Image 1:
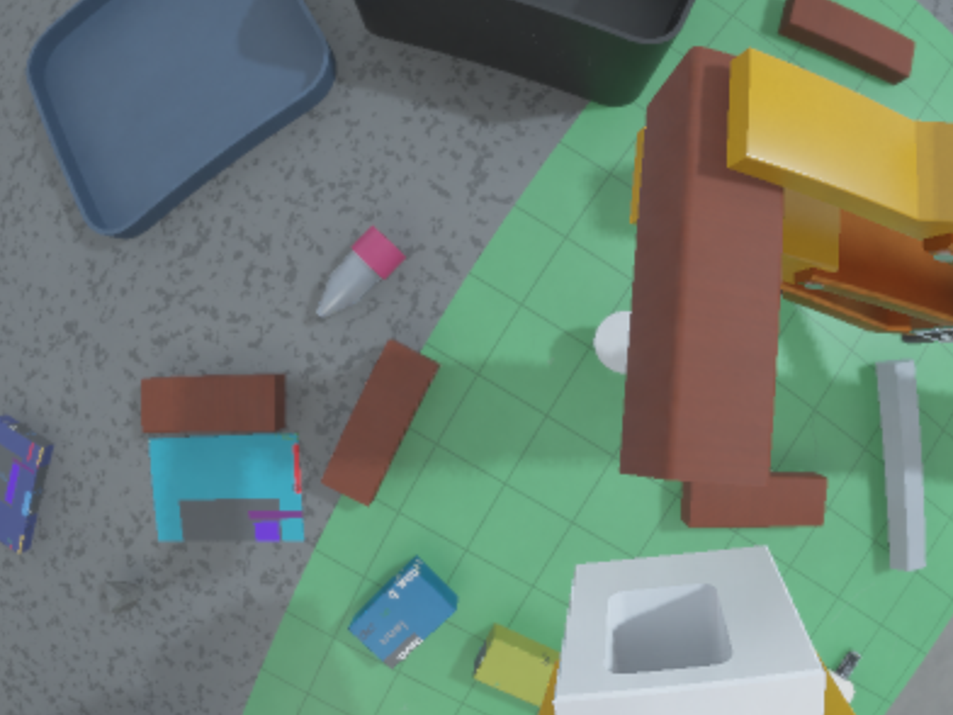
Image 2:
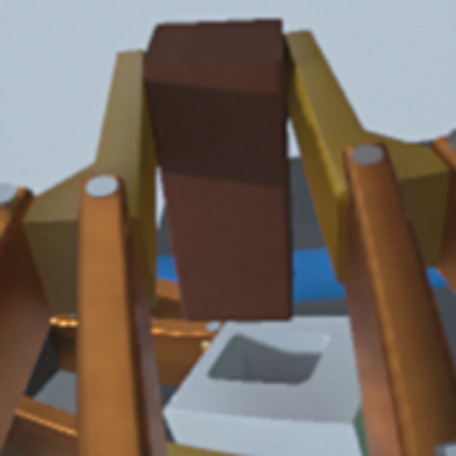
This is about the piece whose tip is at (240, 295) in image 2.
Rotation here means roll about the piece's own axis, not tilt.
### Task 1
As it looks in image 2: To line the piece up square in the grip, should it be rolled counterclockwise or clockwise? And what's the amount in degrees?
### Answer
counterclockwise, 10°
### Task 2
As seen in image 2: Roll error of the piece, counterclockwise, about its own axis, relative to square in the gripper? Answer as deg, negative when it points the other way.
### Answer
-10
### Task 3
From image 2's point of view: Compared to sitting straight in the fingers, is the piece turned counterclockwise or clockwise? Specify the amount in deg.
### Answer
clockwise, 10°
